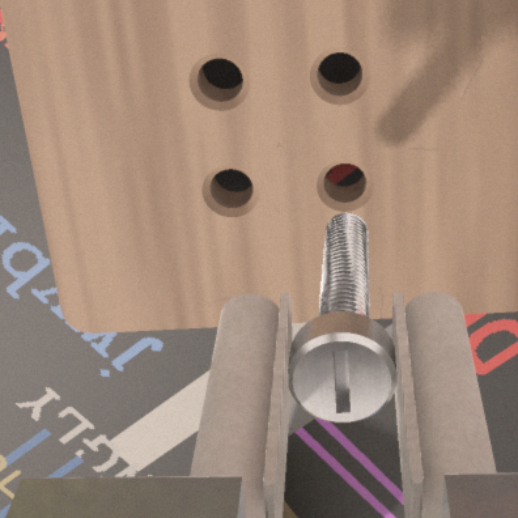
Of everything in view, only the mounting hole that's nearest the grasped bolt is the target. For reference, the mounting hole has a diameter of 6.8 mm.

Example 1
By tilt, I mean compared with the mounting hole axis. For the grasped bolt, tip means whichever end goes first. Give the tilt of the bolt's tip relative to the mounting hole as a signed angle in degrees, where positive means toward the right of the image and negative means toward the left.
+2.5°

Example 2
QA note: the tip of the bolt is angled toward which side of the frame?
Right

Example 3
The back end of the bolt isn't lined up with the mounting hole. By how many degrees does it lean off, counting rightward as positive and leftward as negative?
-2.5°
